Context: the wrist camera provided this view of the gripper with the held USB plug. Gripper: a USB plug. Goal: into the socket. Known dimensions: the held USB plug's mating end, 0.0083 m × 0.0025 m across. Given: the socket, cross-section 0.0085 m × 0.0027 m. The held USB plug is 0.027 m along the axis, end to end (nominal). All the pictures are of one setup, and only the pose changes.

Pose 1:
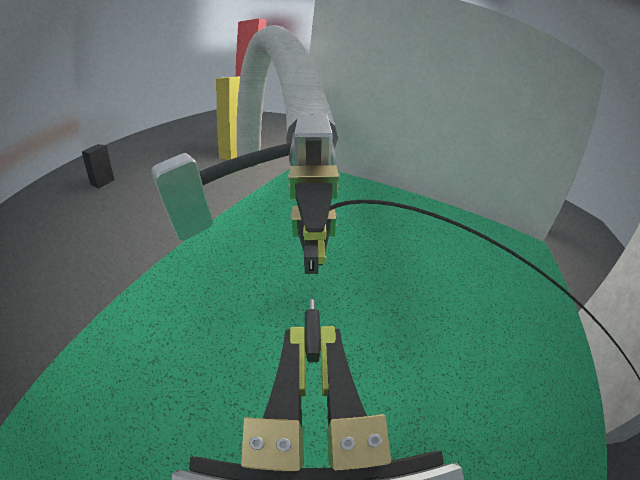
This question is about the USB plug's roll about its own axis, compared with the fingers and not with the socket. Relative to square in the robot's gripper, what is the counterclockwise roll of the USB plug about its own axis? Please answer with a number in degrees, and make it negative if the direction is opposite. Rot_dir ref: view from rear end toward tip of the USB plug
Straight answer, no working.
0

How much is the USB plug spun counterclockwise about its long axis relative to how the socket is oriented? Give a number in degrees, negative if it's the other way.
0

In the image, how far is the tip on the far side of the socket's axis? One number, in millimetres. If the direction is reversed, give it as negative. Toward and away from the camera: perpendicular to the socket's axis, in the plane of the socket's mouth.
0.0
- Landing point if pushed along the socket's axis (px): (311, 265)

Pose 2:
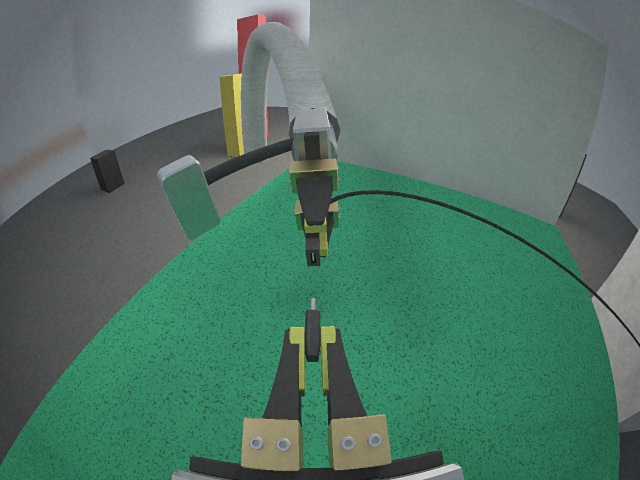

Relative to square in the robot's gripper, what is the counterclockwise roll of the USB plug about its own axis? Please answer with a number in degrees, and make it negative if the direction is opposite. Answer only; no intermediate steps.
0

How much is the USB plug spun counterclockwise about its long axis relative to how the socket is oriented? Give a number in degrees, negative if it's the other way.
-4

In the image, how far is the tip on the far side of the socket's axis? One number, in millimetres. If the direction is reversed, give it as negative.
-2.4
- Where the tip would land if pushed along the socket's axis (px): (312, 255)

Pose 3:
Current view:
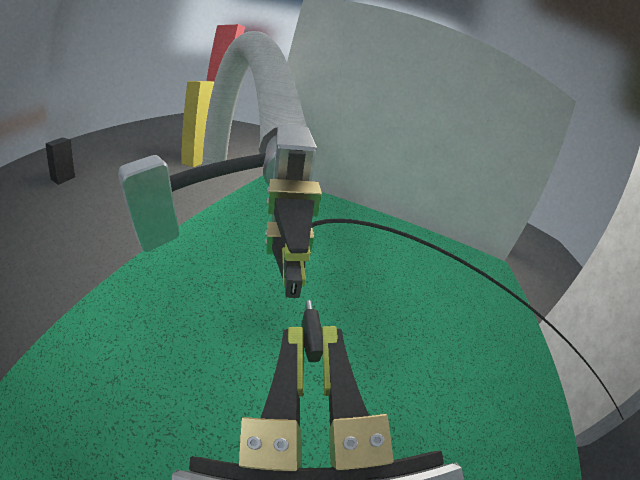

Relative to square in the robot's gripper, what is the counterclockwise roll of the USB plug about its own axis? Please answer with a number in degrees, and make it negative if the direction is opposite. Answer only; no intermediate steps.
-10

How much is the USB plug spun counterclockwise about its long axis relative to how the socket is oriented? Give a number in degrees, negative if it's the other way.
-1

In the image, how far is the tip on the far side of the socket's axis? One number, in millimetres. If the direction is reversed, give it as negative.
1.2
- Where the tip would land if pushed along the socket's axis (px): (305, 289)

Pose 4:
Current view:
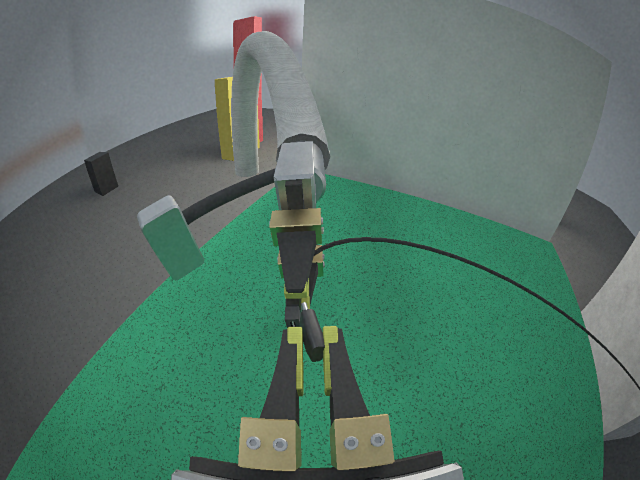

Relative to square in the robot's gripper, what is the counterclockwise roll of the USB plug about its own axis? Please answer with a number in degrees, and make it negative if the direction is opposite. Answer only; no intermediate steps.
-7

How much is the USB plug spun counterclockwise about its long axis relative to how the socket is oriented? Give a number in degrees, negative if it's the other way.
-11

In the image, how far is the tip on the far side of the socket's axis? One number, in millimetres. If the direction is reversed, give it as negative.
-19.7
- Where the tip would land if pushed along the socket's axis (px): (303, 306)

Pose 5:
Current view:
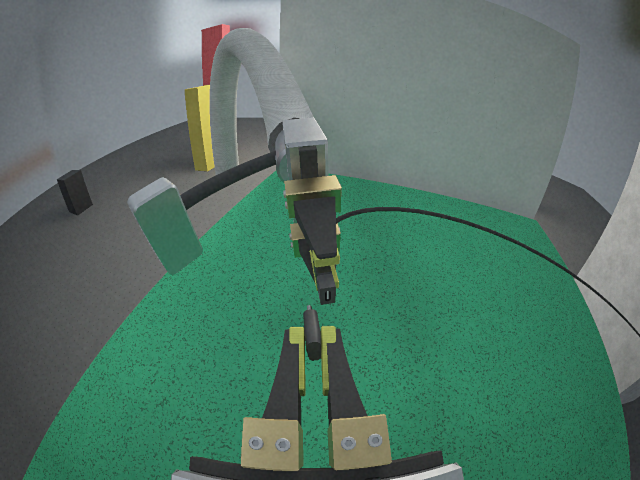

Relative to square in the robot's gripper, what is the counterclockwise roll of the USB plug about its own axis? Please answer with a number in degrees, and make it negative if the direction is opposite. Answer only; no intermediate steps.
2

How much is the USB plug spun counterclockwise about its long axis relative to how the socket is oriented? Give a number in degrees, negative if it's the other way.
-3

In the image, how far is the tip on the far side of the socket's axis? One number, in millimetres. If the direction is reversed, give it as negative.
5.6
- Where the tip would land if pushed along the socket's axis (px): (308, 306)

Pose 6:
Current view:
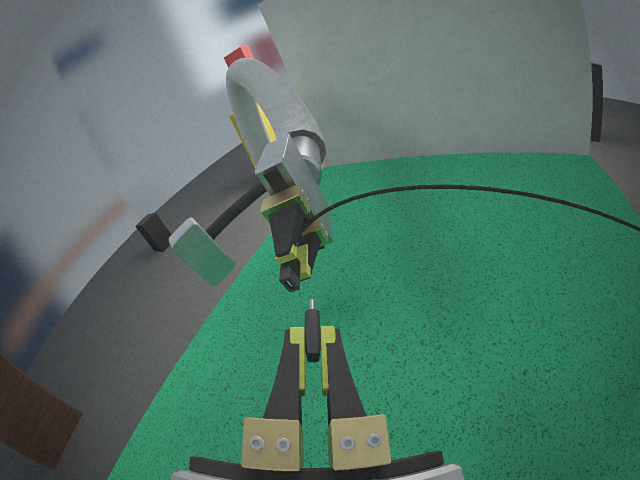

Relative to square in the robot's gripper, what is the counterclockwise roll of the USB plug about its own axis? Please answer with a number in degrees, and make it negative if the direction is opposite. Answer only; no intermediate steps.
0

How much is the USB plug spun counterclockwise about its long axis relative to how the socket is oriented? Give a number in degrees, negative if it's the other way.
-25

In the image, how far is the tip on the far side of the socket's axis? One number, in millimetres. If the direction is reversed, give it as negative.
-22.0
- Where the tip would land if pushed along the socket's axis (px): (311, 260)

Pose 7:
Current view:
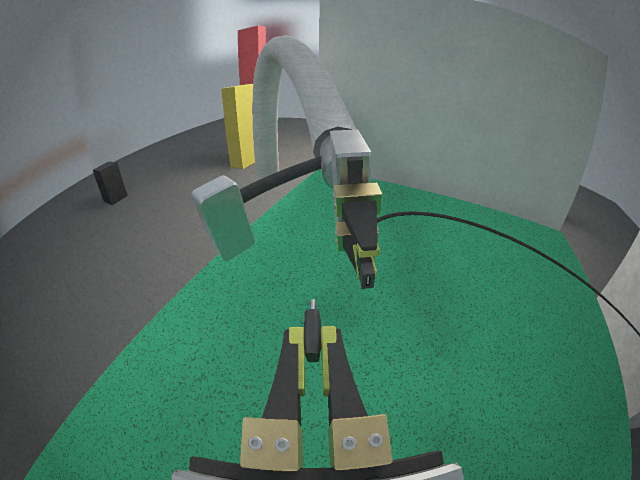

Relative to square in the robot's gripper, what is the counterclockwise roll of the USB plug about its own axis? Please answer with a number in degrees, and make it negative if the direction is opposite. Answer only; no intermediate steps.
6

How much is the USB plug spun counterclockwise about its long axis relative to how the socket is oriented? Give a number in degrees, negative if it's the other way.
1

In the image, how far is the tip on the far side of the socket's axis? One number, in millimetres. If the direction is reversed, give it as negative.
-18.5
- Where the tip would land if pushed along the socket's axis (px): (312, 266)
